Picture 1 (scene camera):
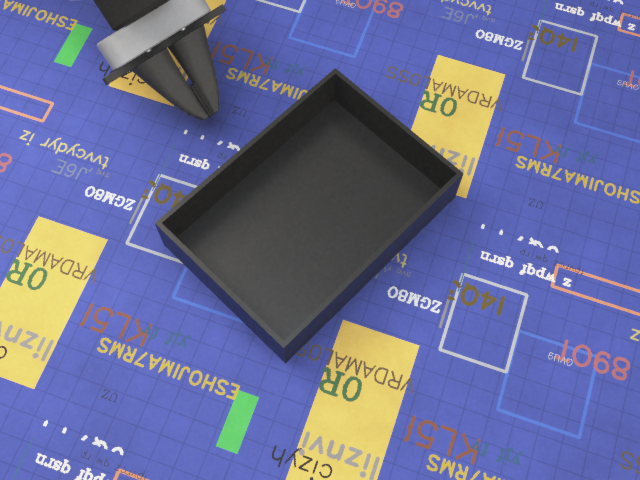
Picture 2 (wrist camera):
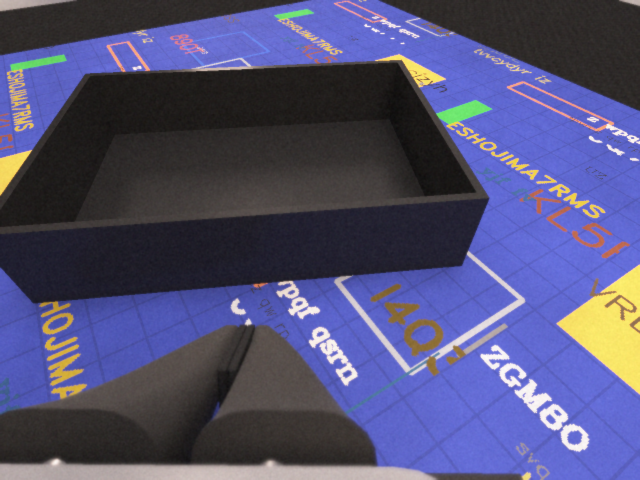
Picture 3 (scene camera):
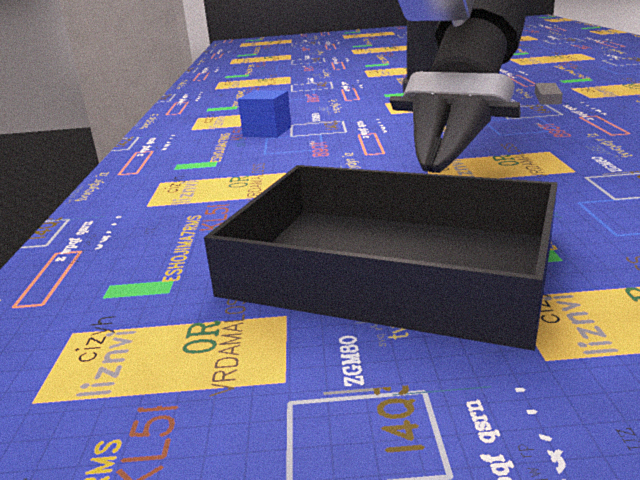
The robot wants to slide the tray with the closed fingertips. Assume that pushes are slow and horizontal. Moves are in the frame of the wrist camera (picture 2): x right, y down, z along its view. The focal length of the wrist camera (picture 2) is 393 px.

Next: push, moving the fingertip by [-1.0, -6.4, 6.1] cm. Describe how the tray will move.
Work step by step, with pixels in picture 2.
The push goes from [248, 340] to [250, 179].
In picture 2, it goes mostly up.
The center of mass is at [253, 170]. Projected to the push's height, it's at [250, 145].
The push's line passes through the center of mass.
Pushing up, through the center of mass, slides it with almost no turn.
Answer: It slides along with almost no turn.

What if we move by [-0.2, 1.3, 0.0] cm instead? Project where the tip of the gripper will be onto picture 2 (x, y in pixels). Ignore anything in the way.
[240, 379]

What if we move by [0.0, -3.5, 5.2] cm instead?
[268, 238]
